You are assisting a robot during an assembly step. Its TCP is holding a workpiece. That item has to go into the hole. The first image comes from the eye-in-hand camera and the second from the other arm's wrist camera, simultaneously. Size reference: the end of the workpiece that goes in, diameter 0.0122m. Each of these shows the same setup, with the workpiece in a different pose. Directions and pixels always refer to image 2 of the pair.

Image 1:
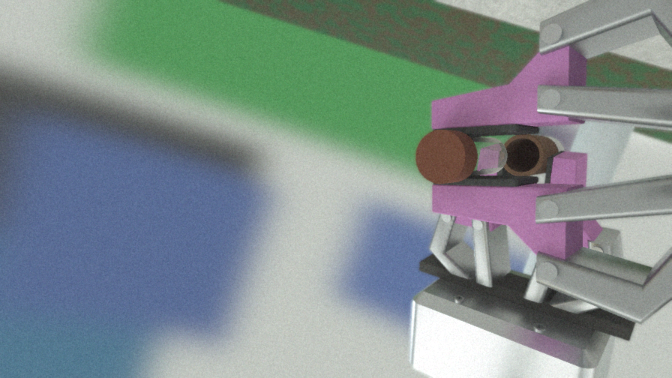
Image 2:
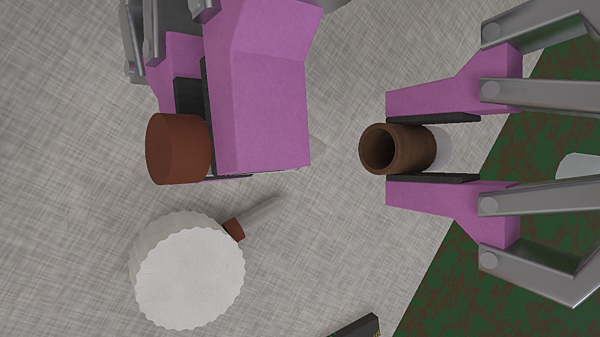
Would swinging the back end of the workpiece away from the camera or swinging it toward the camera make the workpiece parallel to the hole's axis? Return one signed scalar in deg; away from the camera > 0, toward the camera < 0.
0.0
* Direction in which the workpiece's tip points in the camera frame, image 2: [0.76, -0.04, 0.65]

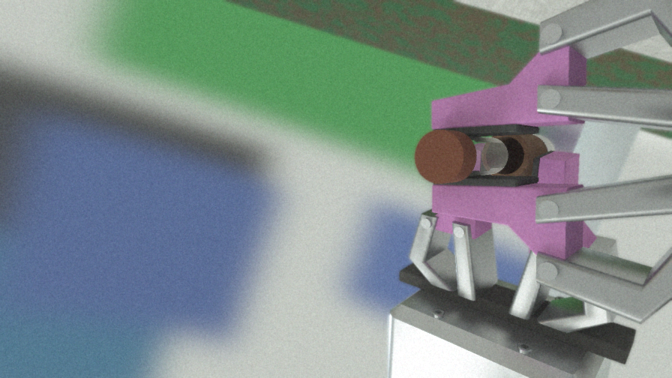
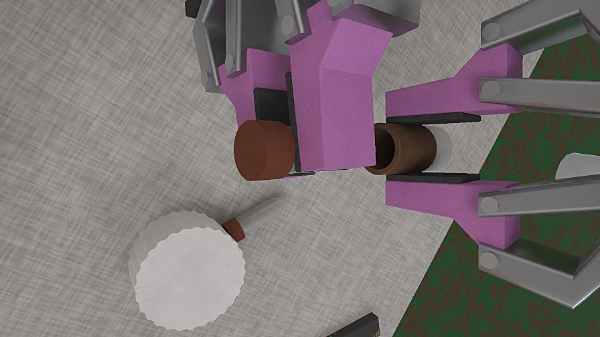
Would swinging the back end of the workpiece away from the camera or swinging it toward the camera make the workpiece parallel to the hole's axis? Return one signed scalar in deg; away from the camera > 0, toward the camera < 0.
0.0
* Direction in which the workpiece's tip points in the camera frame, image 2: [0.76, -0.04, 0.65]

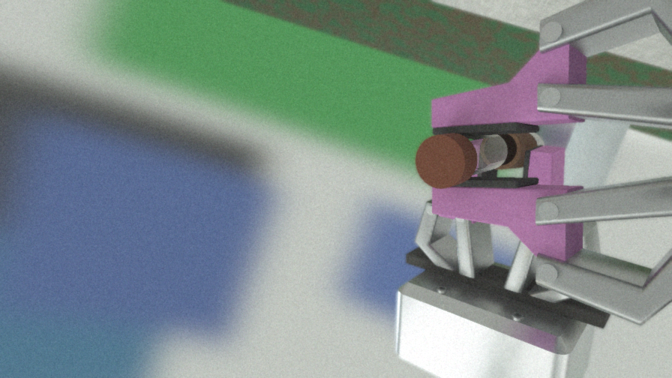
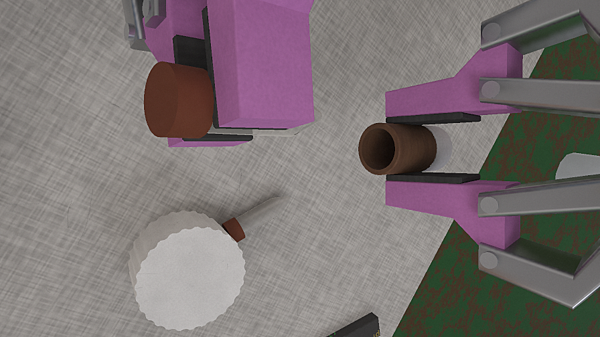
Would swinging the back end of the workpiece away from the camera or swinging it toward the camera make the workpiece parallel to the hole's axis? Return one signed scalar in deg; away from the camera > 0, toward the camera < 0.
+4.7
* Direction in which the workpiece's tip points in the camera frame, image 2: [0.70, -0.03, 0.71]
